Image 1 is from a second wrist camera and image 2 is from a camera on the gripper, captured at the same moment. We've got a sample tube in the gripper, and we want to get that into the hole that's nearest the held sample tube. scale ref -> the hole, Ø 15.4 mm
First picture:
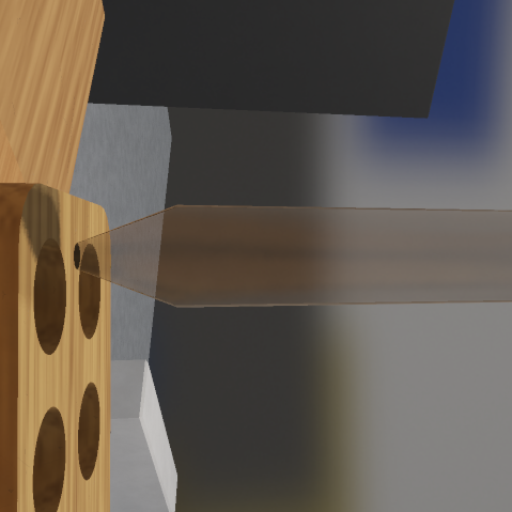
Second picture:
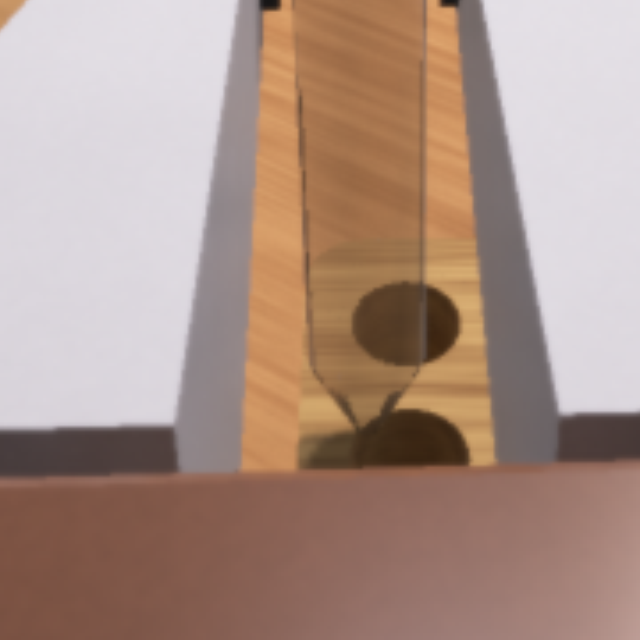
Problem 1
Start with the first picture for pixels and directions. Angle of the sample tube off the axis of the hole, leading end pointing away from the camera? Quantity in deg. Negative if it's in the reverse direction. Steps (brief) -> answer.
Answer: If it were straight, the sample tube would be seen about 77° from end-on
It's seen about 77° from end-on
Its tail end leans 77 - 77 = 0°
=> 0
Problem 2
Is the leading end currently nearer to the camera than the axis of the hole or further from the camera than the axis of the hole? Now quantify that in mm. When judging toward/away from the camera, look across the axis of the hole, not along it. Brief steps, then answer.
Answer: The first picture: leading end at (77, 256), hole at (51, 296)
The second picture: leading end at (367, 422), hole at (409, 458)
Let g be the gap along the axis, d the offset away from the first picture's camera, and s the offset downward in the first picture
s ≈ -5.4 mm
In the first picture it looks 3.1 mm out along the axis: 0.97 g + 0.25 d + 0.01 s = 3.1
In the second picture it looks 4.2 mm out along the axis: 0.62 g + 0.79 d + 0.01 s = 4.2
Solving: g = 2.3 mm, d = 3.6 mm
=> 3.6 mm further
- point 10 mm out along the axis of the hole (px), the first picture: (132, 295)
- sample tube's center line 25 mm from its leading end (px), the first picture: (263, 256)
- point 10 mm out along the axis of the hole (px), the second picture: (410, 404)
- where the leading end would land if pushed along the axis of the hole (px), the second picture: (367, 434)
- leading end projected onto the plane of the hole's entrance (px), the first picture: (58, 256)
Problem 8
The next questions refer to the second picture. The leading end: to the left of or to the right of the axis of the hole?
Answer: left
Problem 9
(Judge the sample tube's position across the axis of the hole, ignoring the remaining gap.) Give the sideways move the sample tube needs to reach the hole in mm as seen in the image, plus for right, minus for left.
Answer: +5.4 mm
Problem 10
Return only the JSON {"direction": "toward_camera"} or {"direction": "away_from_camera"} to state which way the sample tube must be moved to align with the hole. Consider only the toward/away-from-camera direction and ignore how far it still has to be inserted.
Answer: {"direction": "toward_camera"}
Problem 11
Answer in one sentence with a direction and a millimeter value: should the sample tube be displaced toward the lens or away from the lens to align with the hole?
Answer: It should be displaced 3.6 mm toward the lens.
